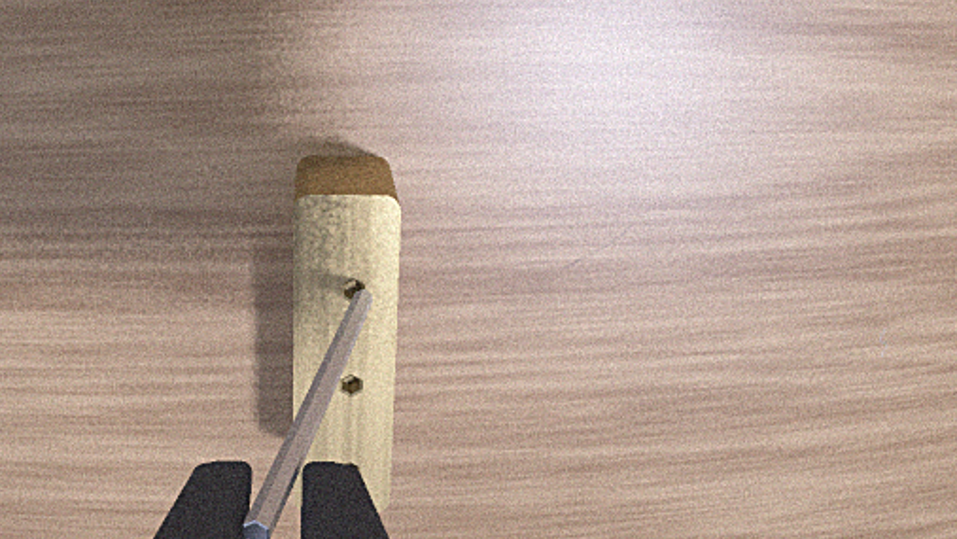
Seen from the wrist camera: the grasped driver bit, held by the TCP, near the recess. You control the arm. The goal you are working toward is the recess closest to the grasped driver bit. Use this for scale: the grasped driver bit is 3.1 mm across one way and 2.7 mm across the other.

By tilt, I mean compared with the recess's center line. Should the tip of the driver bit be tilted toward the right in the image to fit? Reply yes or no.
no

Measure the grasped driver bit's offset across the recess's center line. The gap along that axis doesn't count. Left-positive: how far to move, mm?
1.6 mm
